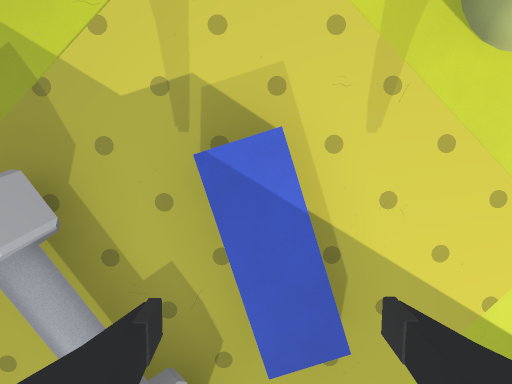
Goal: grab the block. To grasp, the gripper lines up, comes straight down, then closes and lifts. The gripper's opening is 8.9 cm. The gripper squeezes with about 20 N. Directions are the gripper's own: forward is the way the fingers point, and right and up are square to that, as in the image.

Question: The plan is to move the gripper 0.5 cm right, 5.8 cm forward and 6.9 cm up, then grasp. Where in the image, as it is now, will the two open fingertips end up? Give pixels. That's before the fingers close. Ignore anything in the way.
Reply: (193, 145) and (357, 146)

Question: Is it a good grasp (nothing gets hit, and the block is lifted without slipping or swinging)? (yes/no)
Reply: yes

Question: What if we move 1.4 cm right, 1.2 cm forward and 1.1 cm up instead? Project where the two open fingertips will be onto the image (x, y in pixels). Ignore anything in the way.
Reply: (200, 280) and (405, 279)

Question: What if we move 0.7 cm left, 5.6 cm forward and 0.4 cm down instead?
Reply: (174, 278) and (333, 277)
